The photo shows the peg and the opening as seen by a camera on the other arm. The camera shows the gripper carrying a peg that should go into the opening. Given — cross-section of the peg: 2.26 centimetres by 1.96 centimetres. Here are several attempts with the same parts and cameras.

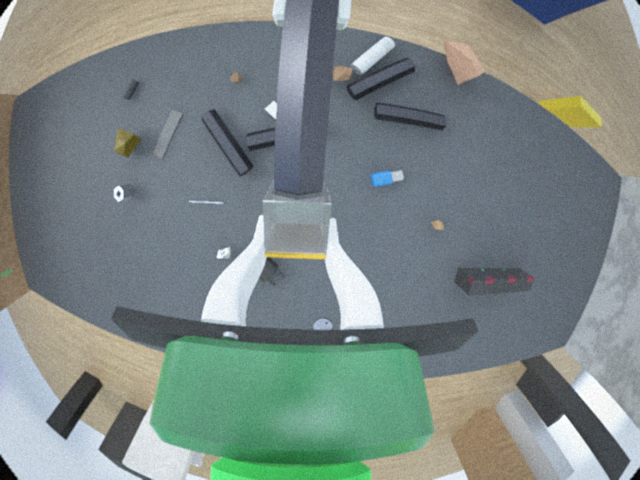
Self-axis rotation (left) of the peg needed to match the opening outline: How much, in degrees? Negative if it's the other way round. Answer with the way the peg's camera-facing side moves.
0
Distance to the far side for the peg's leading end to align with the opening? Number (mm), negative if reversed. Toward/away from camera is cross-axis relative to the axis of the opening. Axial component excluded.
0
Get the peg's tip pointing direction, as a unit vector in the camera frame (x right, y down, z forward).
[-0.08, 0.88, 0.47]
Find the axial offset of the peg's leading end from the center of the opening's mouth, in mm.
1 mm

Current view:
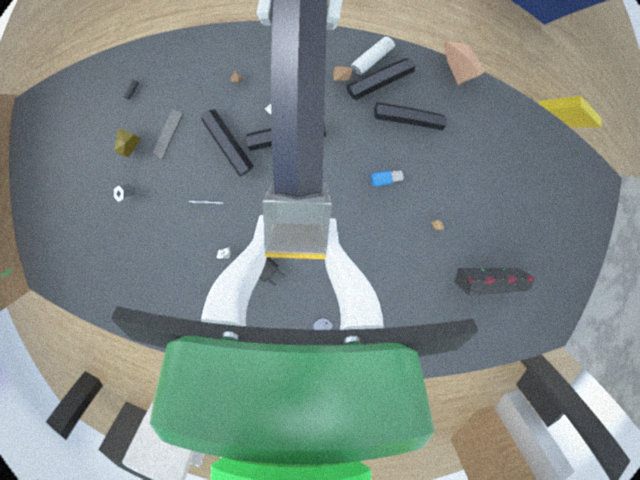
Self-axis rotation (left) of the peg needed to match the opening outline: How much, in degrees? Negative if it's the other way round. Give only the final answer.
1
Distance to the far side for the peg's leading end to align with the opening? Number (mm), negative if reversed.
0
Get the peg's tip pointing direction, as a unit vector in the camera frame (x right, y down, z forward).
[-0.02, 0.87, 0.49]
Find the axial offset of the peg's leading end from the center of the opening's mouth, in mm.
1 mm

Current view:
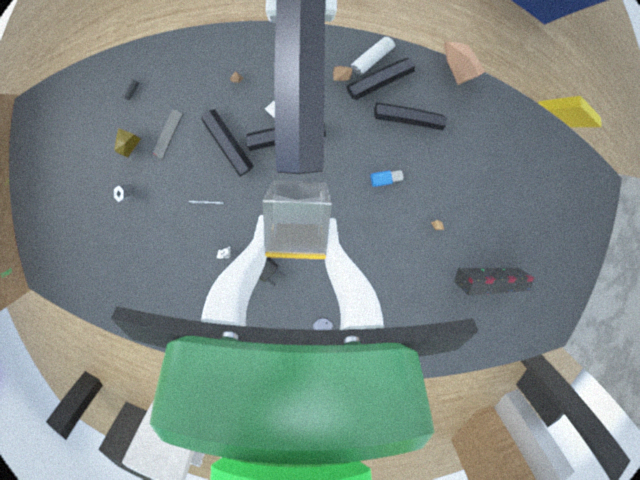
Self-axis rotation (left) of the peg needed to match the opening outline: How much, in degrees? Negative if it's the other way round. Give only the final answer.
0
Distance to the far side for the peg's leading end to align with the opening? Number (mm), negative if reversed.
-5
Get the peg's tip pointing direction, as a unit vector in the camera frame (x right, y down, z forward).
[-0.01, 0.90, 0.43]
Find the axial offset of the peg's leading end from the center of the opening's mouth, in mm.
8 mm

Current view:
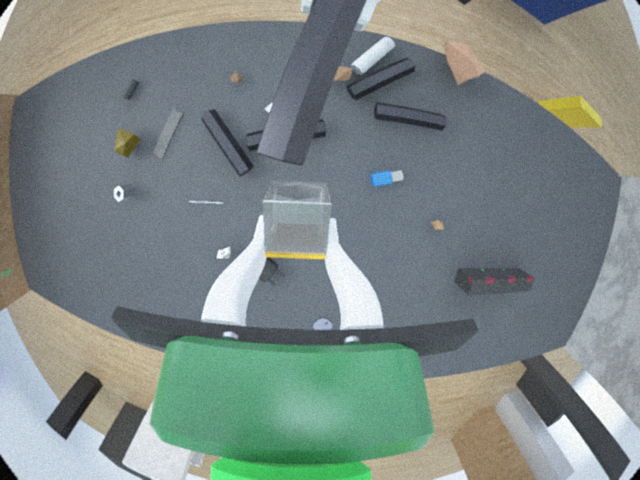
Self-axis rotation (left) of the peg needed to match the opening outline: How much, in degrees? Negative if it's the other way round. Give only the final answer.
11
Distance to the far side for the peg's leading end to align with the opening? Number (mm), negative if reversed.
-4
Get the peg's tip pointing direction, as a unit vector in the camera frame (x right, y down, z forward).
[-0.32, 0.89, 0.33]
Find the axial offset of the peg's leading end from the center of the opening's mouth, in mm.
13 mm

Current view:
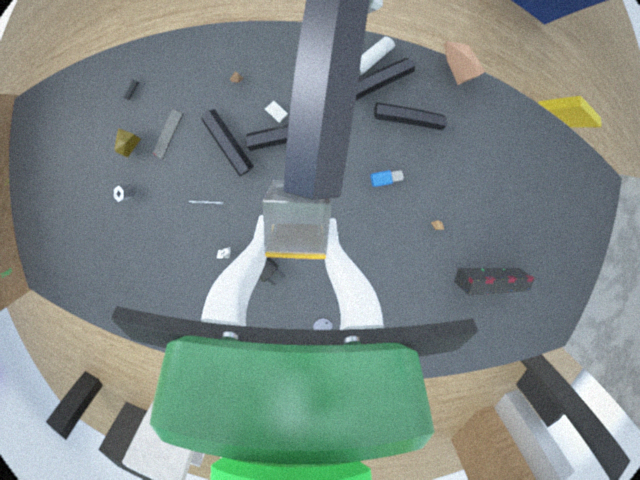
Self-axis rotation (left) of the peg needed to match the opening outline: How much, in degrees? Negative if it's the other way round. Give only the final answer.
0
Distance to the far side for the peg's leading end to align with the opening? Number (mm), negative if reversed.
16
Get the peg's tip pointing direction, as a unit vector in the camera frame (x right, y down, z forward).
[-0.13, 0.87, 0.47]
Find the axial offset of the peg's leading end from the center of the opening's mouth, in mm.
5 mm

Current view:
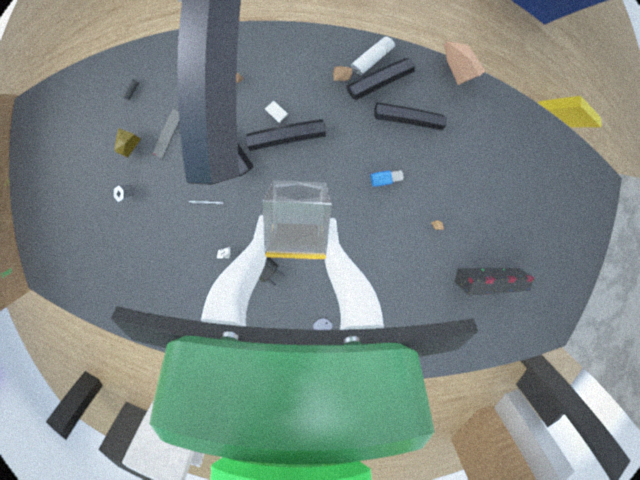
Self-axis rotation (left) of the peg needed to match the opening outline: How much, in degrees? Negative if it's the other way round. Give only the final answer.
18
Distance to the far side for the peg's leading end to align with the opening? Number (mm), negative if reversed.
7
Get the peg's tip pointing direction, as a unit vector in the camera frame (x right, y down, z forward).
[-0.06, 0.85, 0.53]
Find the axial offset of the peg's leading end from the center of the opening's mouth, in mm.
9 mm

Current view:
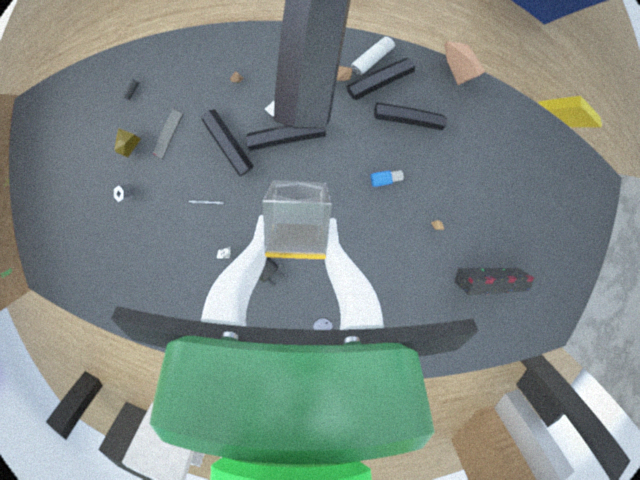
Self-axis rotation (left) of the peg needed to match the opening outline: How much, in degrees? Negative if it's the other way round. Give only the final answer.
-11
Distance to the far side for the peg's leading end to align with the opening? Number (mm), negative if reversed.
4
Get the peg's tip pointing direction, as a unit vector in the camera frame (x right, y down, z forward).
[-0.14, 0.73, 0.67]
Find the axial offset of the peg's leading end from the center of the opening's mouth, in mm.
29 mm
